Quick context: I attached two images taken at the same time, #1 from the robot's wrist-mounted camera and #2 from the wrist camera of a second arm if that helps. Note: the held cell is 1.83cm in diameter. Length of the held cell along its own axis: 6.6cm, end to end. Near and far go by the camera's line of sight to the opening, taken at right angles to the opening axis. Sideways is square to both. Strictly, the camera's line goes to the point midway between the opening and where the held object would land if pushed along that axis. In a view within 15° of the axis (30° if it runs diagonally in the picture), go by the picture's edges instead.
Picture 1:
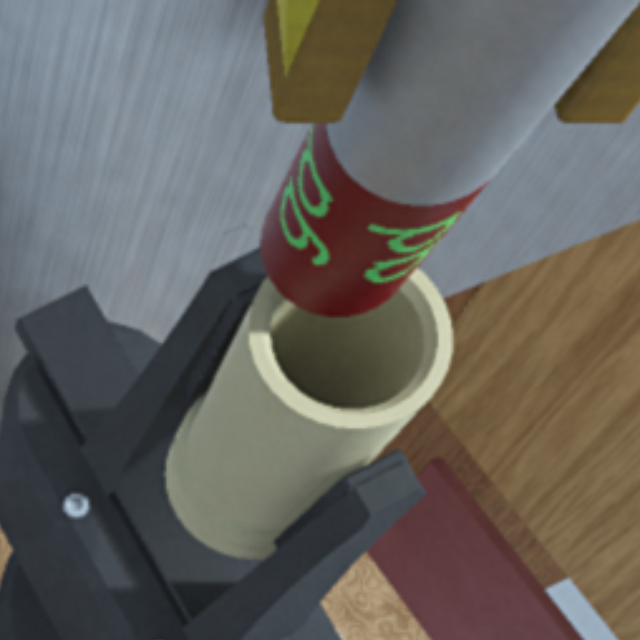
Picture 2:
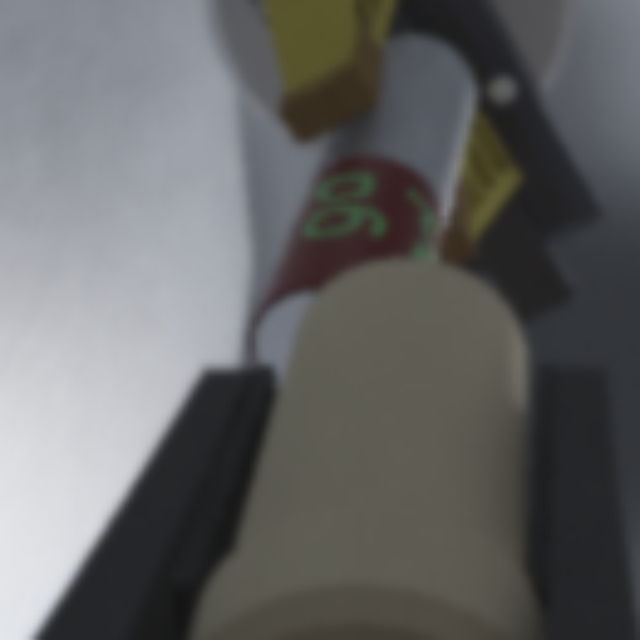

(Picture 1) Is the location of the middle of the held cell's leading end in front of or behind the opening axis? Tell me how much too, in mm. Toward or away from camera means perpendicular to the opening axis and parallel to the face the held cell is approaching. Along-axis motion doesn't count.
behind, 6.2 mm

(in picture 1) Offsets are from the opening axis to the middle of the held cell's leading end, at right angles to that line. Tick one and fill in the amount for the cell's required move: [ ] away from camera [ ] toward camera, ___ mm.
Toward camera, 6.2 mm

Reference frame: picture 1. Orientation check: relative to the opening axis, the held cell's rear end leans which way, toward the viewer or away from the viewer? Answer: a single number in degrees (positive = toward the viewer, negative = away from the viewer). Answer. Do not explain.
+6.5

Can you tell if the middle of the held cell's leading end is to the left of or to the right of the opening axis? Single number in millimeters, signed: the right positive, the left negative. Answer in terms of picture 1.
-7.1

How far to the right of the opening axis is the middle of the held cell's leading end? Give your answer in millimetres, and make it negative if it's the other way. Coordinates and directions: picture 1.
-7.1

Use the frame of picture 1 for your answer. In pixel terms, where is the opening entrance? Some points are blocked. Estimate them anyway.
[350, 333]

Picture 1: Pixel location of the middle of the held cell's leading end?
[336, 245]

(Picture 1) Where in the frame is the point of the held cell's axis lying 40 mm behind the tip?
[469, 40]

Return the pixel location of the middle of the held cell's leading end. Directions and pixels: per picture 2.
[329, 352]

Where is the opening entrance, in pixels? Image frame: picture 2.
[409, 359]

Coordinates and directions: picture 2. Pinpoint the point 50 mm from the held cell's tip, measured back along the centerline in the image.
[400, 135]

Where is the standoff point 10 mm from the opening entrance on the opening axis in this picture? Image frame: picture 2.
[415, 310]

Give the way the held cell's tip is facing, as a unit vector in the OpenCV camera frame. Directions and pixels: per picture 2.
[-0.04, 0.48, -0.87]

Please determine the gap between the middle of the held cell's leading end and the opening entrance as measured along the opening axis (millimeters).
4.7 mm

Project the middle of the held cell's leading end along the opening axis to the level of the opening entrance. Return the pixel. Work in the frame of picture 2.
[324, 376]

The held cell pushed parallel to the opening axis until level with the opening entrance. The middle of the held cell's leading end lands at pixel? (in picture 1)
[324, 265]
